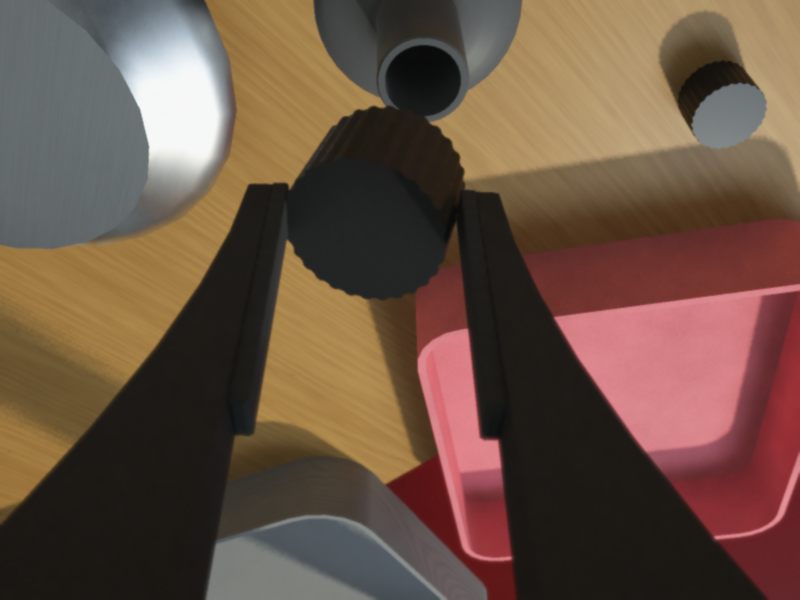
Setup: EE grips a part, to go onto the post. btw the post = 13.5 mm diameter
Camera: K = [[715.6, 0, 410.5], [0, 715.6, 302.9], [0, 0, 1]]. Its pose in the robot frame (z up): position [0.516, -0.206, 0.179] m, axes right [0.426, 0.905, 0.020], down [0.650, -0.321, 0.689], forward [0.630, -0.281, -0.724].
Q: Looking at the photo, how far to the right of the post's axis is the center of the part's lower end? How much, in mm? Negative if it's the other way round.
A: -4.7
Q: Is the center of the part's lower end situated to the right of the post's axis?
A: no
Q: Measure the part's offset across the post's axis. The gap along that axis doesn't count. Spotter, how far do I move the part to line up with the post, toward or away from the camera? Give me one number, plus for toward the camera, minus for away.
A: +1.8 mm
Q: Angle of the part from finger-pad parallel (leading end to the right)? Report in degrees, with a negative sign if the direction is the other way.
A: +13.8
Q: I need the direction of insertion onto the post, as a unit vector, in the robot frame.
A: [0.00, 0.00, -1.00]
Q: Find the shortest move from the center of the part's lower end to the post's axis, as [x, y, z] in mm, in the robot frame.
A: [0.3, 5.0, 0.0]
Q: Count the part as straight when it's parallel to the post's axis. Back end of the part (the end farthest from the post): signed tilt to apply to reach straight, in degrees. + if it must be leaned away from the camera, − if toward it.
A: 4.2°
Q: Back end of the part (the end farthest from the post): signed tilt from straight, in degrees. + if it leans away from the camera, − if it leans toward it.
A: -4.2°
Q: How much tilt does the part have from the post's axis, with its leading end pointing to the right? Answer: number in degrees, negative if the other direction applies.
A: +13.5
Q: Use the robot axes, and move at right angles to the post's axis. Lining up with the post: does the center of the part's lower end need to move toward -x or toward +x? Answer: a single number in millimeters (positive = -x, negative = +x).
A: -0.3
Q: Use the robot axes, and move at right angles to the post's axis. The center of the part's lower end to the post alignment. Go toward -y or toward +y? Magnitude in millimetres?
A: +y, 5.0 mm
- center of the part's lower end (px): x=390, y=177
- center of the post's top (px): x=422, y=82
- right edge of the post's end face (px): x=469, y=80
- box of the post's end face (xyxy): [376, 36, 469, 123]
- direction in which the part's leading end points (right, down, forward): [0.22, -0.62, 0.75]
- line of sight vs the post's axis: 26.5 degrees
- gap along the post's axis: 21.5 mm
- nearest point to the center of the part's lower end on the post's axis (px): x=428, y=163
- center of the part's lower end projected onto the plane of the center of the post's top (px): x=390, y=94
